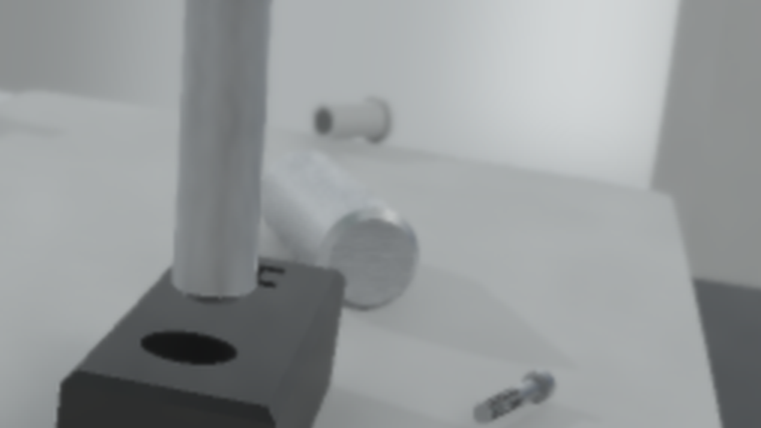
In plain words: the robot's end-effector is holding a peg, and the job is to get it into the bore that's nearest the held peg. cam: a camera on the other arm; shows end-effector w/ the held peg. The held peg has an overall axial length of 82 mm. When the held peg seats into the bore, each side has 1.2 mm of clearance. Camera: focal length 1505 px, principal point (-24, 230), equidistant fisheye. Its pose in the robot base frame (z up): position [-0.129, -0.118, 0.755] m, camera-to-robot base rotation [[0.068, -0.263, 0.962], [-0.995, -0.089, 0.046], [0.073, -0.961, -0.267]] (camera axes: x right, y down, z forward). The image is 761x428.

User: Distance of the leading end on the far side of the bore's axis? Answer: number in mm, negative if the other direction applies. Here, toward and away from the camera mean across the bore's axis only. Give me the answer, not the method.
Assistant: -2.2
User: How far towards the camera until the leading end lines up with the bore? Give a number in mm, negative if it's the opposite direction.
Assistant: -2.2
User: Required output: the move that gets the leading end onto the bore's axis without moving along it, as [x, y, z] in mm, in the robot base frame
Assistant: [2.4, 2.3, 0.0]
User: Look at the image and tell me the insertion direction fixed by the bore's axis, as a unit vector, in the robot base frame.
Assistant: [0.00, 0.00, -1.00]
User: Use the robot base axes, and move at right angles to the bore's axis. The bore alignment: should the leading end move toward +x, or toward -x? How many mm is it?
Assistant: 2.4 mm +x
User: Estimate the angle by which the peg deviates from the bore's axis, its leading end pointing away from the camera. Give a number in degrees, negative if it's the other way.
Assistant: 2
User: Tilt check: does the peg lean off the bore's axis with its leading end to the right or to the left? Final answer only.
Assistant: right
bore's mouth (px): (188, 347)
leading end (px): (213, 294)
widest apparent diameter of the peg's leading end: 60 px
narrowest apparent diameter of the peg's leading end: 19 px
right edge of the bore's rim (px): (237, 353)
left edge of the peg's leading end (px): (183, 292)
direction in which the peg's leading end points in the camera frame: [-0.01, 0.96, 0.28]
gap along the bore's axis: 9.3 mm
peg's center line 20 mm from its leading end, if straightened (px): (229, 159)
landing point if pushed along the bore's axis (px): (205, 354)
